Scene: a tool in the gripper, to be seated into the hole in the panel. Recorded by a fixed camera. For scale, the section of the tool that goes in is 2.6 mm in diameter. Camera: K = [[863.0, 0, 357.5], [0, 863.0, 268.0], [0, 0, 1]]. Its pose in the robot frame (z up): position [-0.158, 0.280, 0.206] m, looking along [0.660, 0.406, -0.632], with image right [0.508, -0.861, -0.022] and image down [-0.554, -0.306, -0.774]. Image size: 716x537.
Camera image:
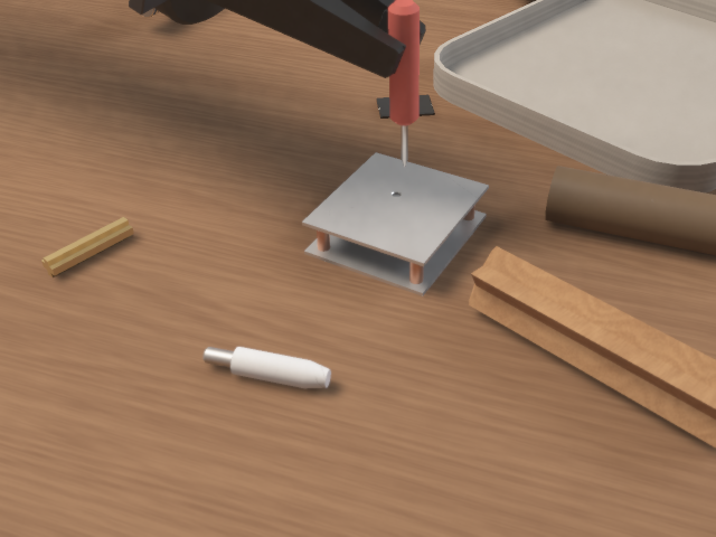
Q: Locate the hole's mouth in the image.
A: (396, 194)

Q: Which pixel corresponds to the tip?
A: (404, 167)

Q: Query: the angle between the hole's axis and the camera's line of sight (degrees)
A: 55.7

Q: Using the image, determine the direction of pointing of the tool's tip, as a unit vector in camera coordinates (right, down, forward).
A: [0.04, 0.77, 0.64]

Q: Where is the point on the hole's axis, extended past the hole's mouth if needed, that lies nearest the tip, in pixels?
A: (396, 164)

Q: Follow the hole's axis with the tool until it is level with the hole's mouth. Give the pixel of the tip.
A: (404, 196)

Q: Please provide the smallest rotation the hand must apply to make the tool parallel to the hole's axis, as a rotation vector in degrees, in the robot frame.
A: [0, 1, 0]

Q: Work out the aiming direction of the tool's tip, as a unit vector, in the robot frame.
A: [0.02, -0.01, -1.00]

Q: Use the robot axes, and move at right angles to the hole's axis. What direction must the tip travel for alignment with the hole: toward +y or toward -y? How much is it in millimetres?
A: 3.3 mm +y

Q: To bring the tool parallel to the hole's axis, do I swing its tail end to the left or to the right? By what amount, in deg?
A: 0.9° right

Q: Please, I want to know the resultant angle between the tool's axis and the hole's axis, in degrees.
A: 1.1
